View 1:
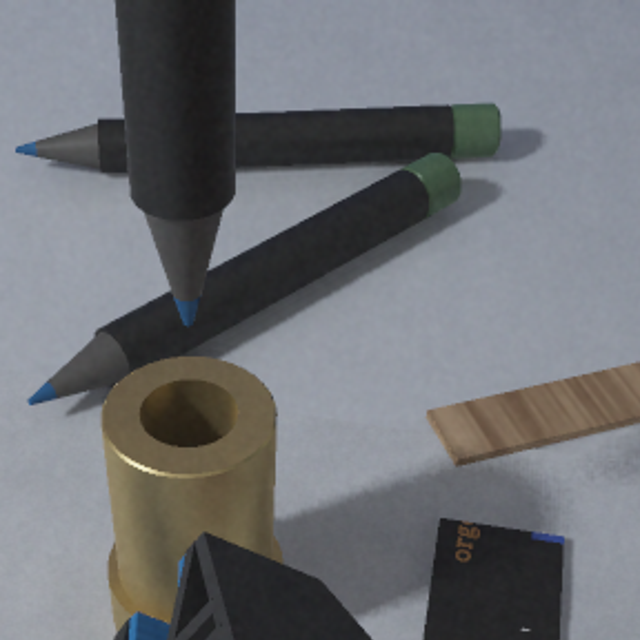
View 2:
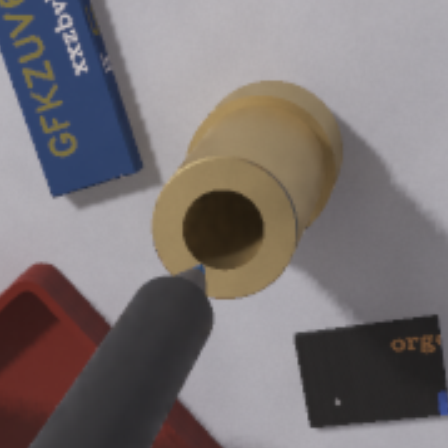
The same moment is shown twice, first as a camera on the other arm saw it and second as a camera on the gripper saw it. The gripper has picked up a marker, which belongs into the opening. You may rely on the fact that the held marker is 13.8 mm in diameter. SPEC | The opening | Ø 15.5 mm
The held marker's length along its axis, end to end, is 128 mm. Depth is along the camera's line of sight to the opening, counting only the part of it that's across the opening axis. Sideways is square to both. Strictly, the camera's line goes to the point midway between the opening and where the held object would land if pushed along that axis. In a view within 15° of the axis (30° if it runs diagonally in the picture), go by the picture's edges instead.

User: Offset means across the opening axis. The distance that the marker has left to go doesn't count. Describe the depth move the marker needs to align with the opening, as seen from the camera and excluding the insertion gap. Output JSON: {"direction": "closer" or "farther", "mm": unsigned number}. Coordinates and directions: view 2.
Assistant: {"direction": "closer", "mm": 1}
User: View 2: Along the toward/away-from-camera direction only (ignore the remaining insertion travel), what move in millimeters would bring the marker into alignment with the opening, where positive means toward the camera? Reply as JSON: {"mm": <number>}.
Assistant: {"mm": 1}
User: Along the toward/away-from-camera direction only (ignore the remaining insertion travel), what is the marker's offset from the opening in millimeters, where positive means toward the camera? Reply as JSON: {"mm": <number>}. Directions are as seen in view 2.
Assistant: {"mm": -1}
